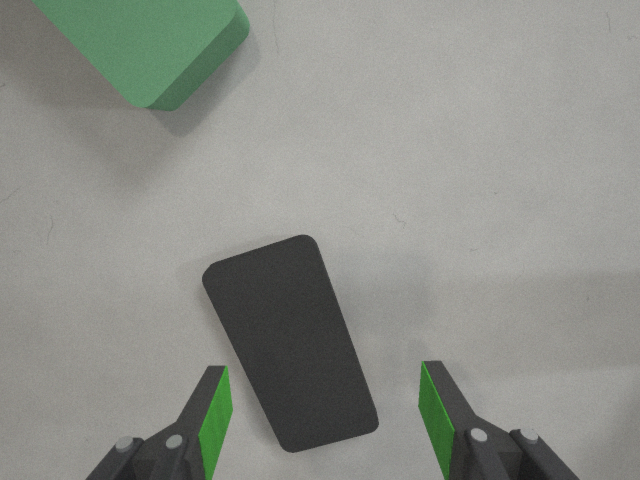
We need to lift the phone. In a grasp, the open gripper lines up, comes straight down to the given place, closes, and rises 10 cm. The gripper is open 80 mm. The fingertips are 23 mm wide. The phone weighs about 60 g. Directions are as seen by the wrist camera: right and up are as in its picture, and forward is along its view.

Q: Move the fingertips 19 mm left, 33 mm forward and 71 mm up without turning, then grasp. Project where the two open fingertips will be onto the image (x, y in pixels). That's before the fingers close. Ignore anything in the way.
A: (211, 223) and (365, 219)

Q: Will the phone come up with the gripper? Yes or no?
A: No

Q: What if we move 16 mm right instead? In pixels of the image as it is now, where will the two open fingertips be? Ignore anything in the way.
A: (267, 388) and (456, 384)

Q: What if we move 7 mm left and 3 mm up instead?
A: (212, 380) and (402, 376)

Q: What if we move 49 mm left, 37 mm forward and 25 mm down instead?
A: (156, 404) and (307, 401)

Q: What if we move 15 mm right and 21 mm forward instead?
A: (272, 369) and (437, 365)

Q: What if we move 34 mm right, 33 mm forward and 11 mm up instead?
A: (312, 338) and (466, 335)

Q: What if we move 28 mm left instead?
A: (165, 388) and (354, 384)

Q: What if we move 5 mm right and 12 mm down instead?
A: (242, 416) and (431, 412)
